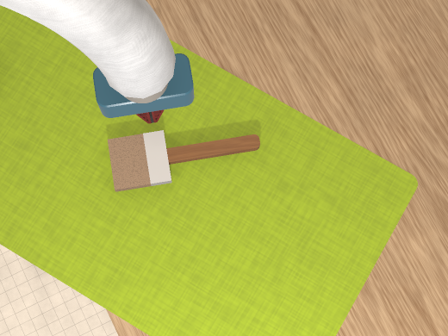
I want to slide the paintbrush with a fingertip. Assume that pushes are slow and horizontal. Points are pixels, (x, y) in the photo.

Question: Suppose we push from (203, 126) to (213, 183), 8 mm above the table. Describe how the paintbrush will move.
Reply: It slides, and turns clockwise by about 35° (seen from above).
